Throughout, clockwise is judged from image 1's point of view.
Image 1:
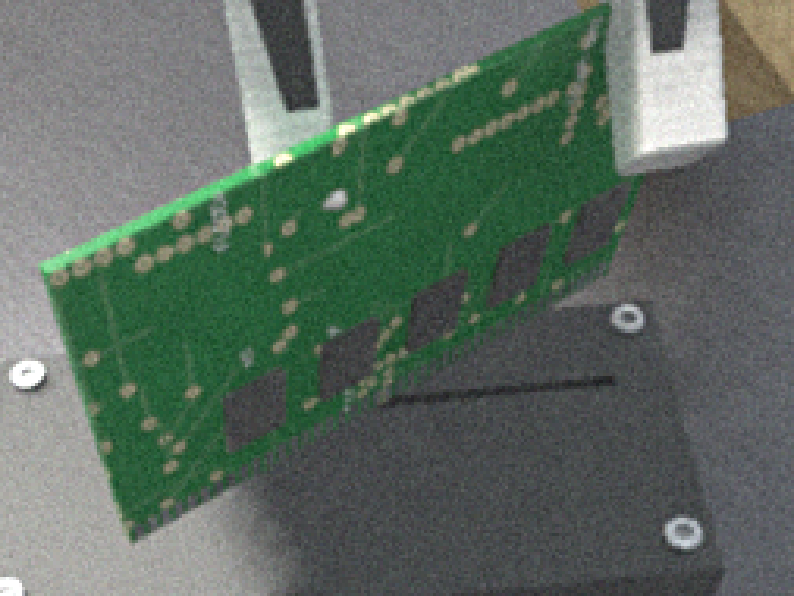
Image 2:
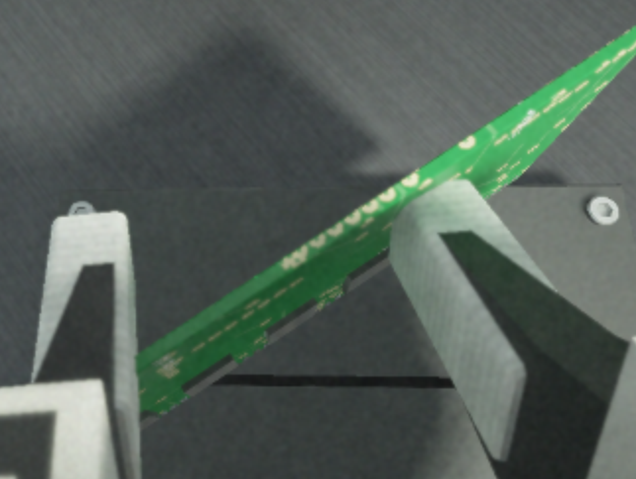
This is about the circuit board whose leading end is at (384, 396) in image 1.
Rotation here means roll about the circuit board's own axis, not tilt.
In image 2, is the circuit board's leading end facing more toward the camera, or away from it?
away
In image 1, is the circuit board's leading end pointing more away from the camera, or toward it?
away
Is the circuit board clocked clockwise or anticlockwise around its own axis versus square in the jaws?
anticlockwise
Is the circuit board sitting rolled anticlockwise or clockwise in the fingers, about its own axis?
anticlockwise
